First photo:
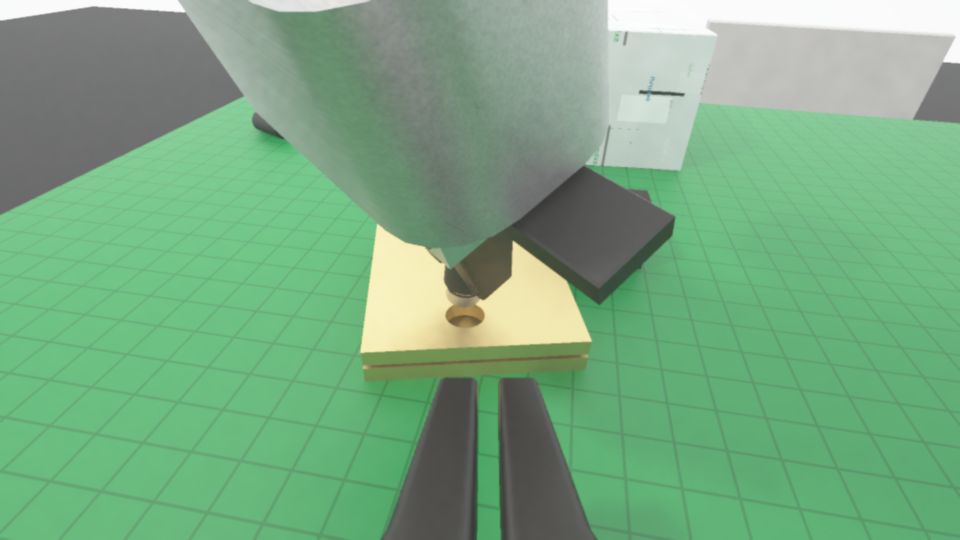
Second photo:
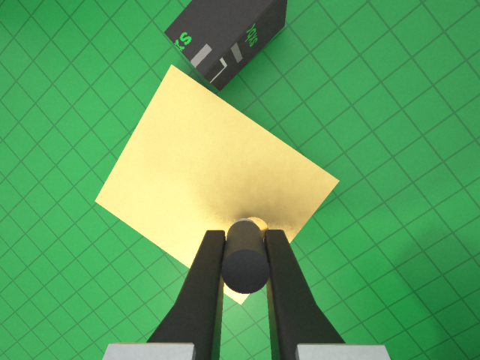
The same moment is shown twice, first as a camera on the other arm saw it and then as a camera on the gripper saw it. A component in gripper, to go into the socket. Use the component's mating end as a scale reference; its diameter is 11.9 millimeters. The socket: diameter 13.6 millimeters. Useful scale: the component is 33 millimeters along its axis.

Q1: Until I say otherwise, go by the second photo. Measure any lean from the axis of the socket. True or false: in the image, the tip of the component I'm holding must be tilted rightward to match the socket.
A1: True

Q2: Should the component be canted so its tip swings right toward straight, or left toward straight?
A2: Right

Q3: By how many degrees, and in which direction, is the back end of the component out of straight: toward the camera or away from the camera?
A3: 2°, toward the camera

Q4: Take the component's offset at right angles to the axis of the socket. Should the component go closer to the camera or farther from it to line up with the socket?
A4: Farther

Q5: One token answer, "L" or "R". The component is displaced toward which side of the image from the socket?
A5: L

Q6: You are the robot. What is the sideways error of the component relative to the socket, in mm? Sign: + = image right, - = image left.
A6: -4.0 mm
